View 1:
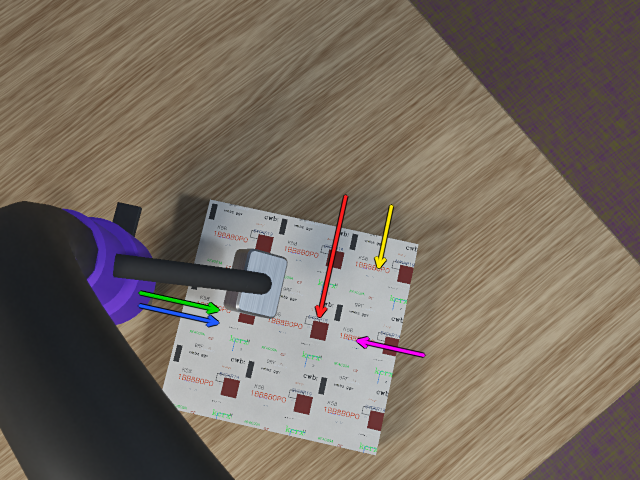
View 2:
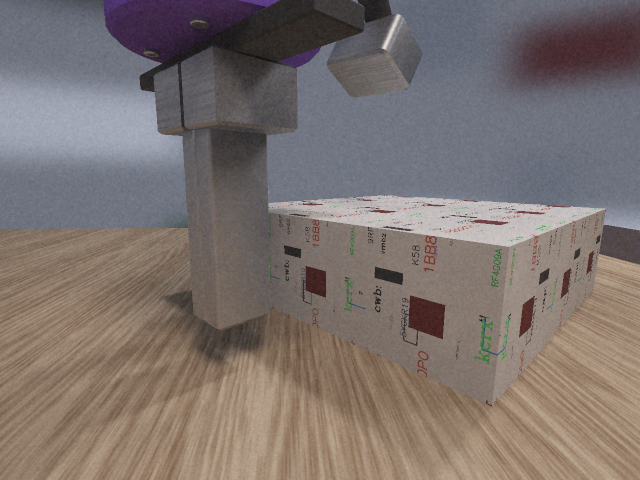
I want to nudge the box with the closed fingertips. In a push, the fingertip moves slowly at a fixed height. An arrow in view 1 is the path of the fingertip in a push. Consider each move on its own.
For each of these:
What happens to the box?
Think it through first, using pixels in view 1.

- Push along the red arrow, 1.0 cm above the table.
Center of mass: (292, 325)
Path: (345, 196) to (319, 315)
Looking along the push, its line passes 1.9 cm left of the center of mass.
Pushing on the left turns it clockwise.
Answer: It slides, and turns clockwise by about 5° (seen from above).

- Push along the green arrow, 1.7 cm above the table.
Center of mass: (292, 325)
Path: (140, 292) to (217, 309)
The line of the push goes through the center of mass.
That leaves almost no lever to turn it.
Answer: It slides along with almost no turn.

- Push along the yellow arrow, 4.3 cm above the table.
Center of mass: (292, 325)
Path: (391, 206) to (378, 266)
Looking along the push, its line passes 5.5 cm left of the center of mass.
Pushing on the left turns it clockwise.
Answer: It slides, and turns clockwise by about 10° (seen from above).
